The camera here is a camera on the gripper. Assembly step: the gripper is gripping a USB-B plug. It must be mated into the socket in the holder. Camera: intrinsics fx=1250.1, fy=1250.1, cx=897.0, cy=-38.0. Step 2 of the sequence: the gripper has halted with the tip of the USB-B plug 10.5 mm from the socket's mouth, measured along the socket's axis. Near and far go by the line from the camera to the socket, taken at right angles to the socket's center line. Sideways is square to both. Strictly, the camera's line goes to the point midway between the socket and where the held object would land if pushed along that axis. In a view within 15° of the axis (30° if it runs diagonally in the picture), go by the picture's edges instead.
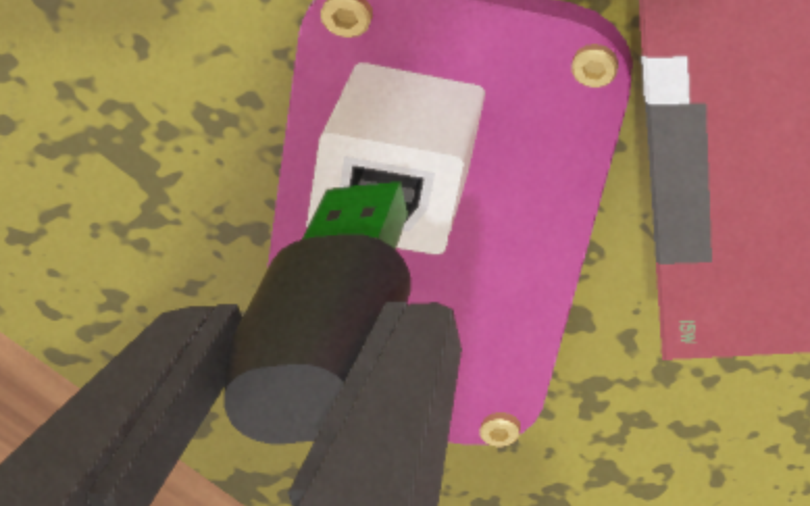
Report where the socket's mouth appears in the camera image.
(384, 195)

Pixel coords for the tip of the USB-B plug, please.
(370, 210)

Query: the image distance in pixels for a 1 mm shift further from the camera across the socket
6.4

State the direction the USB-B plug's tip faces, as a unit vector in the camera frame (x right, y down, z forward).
[-0.14, -0.41, 0.90]

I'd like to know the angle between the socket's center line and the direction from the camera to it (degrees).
41

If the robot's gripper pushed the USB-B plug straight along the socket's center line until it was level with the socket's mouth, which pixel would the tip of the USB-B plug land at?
(392, 153)

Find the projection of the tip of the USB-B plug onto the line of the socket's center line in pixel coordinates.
(362, 254)

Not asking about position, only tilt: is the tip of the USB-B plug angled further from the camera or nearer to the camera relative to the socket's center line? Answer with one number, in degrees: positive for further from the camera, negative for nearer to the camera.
5

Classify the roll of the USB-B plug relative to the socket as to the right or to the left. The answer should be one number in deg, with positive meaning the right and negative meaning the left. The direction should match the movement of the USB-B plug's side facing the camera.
-19

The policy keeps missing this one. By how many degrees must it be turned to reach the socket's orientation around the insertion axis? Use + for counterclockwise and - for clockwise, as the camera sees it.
-19°

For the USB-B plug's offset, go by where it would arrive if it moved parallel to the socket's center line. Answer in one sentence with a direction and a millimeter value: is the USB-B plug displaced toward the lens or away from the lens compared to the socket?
It is displaced 7 mm toward the lens.

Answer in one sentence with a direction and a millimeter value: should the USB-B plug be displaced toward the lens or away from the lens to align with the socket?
It should be displaced 7 mm away from the lens.
